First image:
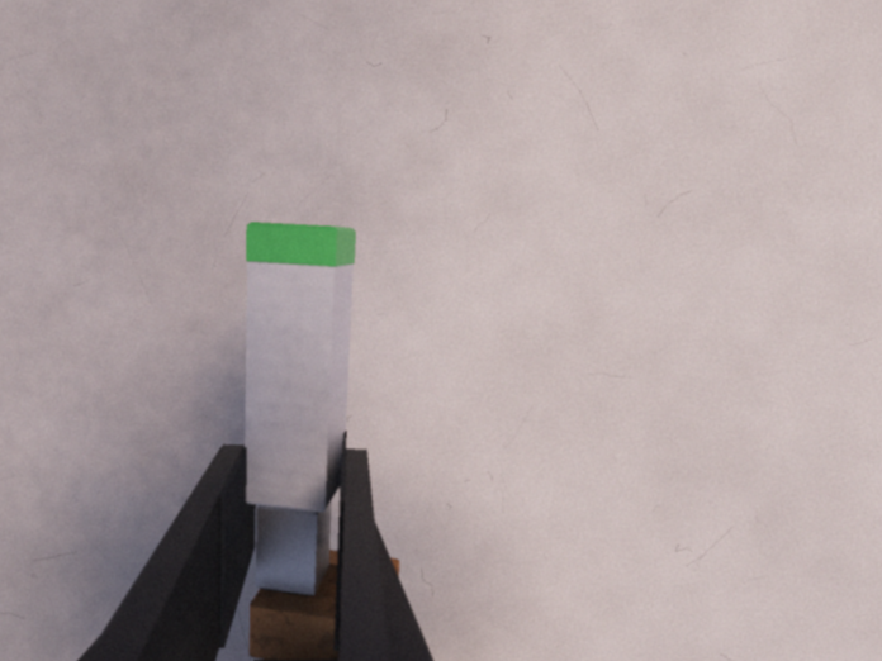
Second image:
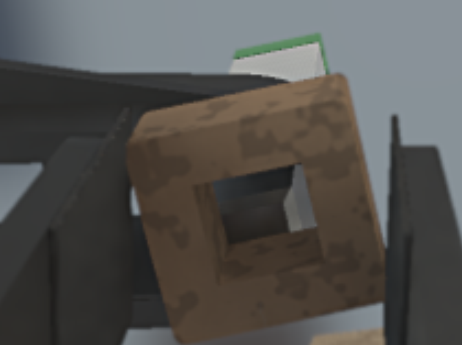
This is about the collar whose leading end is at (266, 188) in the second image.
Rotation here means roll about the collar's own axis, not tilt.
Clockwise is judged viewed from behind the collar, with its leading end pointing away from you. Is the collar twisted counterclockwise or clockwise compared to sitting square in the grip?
counterclockwise
